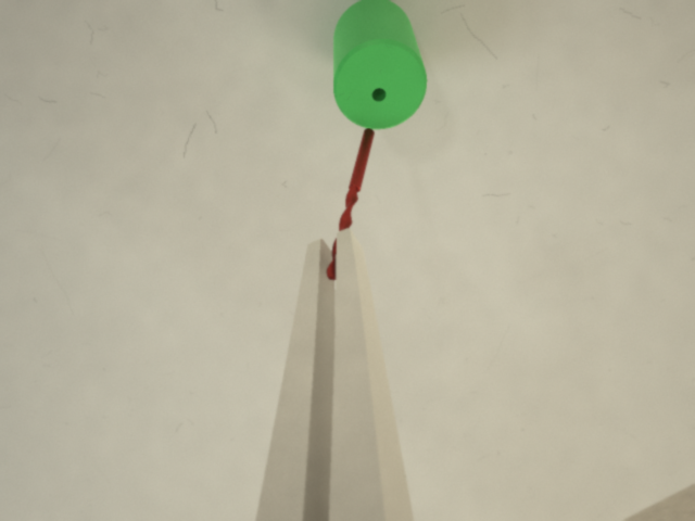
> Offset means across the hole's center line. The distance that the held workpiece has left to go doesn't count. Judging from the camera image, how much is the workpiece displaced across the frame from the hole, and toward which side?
4.3 mm toward the left
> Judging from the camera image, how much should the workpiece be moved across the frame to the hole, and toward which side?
4.3 mm toward the right
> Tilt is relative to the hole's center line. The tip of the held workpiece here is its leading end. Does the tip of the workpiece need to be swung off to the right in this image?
No.
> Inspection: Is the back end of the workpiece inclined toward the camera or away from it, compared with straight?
The back end is inclined 8° away from the camera.
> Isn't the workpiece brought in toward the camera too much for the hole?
No
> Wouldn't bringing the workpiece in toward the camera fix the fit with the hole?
Yes
